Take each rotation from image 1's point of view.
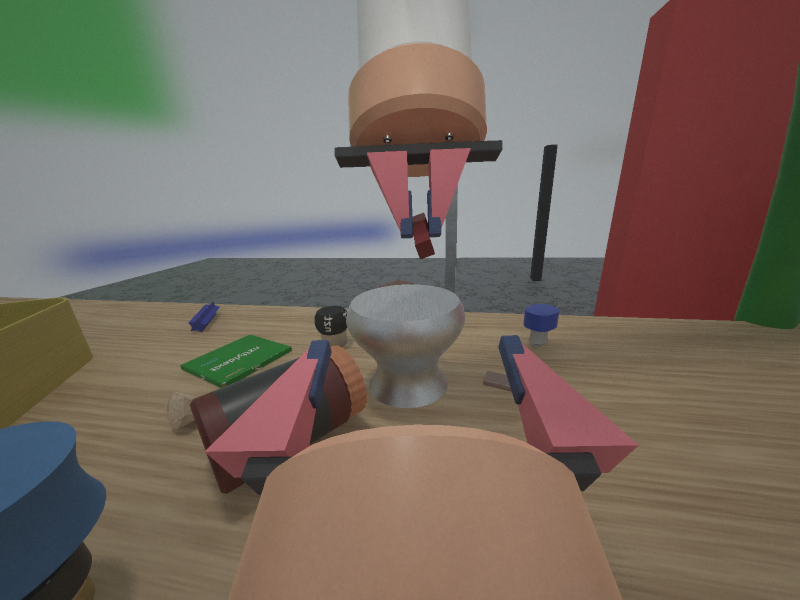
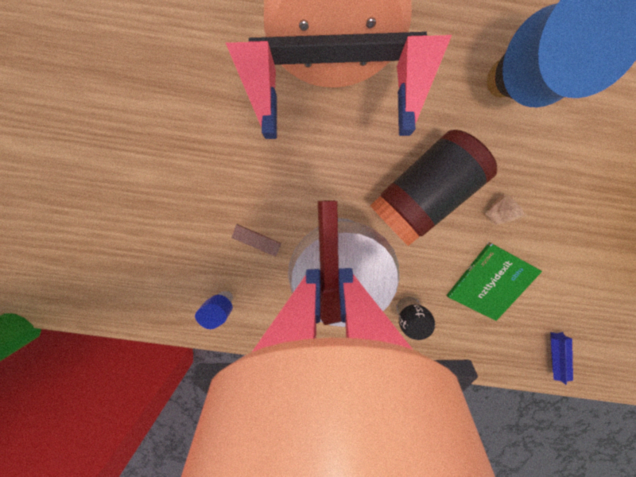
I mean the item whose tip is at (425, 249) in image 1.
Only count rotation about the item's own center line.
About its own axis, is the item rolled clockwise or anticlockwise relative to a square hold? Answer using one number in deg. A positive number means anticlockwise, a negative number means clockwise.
19

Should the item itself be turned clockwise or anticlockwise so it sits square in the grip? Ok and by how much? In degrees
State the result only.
19° clockwise
